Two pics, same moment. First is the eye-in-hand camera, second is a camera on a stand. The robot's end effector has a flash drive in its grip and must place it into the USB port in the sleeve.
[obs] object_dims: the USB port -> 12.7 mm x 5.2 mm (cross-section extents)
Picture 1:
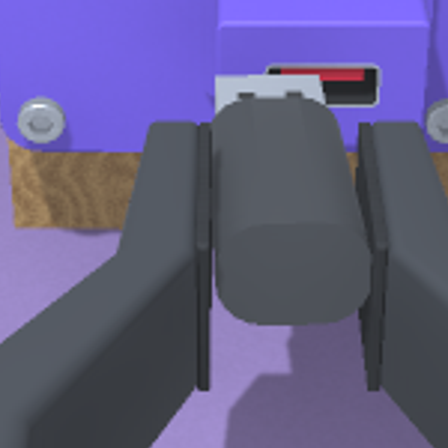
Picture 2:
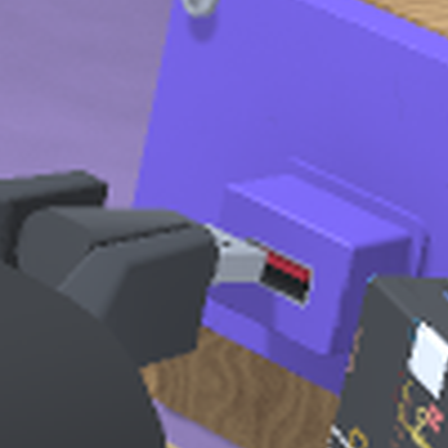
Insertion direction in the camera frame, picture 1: [0.00, -0.44, 0.90]
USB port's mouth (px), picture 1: [322, 85]

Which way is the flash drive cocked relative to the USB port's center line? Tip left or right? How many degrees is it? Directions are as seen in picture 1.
Left, 2.8°

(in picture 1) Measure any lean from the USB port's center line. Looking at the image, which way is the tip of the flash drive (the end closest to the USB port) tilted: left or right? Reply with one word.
left

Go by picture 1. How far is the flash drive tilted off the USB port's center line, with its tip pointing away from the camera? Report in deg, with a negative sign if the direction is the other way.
8.6

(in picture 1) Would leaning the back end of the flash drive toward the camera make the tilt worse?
Yes
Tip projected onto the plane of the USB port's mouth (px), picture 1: [266, 81]
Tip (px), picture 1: [266, 92]
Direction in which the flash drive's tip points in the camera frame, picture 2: [0.66, -0.12, 0.74]
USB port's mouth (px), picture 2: [275, 271]

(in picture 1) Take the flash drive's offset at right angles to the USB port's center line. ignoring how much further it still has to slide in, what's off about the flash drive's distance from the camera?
it's too close
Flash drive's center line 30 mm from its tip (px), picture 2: [99, 254]

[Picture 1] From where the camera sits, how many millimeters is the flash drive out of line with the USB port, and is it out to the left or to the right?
6.4 mm, to the left

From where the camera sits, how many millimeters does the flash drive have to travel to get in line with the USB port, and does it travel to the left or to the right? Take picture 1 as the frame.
6.4 mm, to the right
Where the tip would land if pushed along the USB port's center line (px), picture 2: [242, 250]
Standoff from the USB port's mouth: 2.2 mm

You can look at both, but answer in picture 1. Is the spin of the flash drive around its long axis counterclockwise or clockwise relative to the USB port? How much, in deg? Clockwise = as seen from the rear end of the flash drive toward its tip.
Counterclockwise, 0.2°
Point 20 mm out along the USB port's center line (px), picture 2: [179, 291]
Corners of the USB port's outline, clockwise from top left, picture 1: [268, 66], [378, 66], [376, 104], [267, 104]
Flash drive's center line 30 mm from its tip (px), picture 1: [286, 224]
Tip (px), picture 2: [232, 252]
